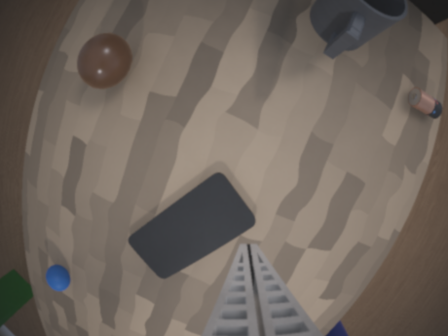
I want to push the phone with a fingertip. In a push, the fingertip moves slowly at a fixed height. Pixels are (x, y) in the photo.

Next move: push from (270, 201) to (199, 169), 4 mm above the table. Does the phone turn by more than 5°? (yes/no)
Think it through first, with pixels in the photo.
In the photo, it goes mostly left.
The center of mass is at (186, 232).
The push's line passes above the center of mass.
Pushing left, above the center of mass, turns it counterclockwise.
Answer: yes
